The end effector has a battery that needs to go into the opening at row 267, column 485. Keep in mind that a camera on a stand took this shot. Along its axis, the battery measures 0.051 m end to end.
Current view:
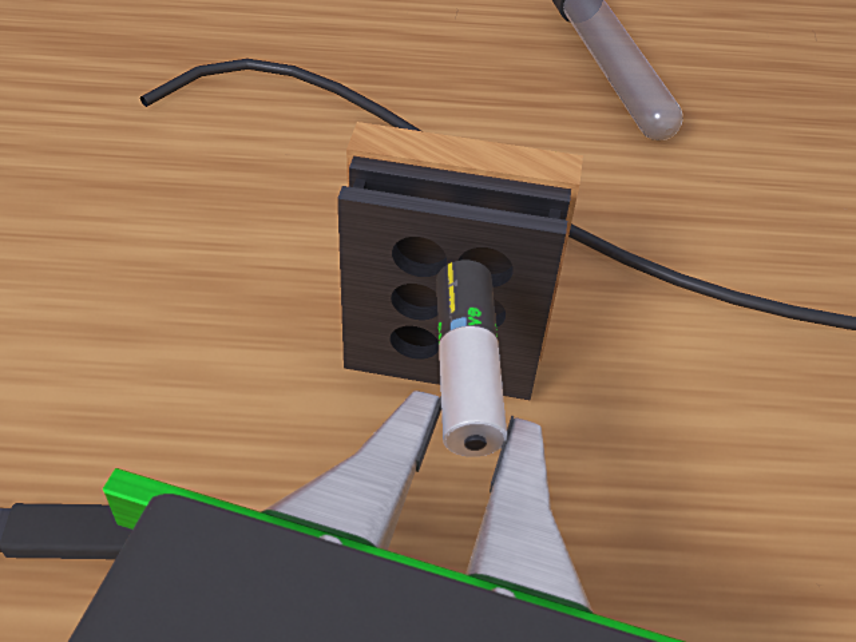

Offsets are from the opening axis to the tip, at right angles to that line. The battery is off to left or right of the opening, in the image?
Left

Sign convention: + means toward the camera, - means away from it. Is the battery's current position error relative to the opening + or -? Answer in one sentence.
The error is +.

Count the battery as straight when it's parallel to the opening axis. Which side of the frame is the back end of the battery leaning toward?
Right

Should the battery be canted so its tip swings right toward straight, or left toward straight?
Right

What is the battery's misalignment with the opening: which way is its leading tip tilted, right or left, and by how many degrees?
Left, 11.7 degrees
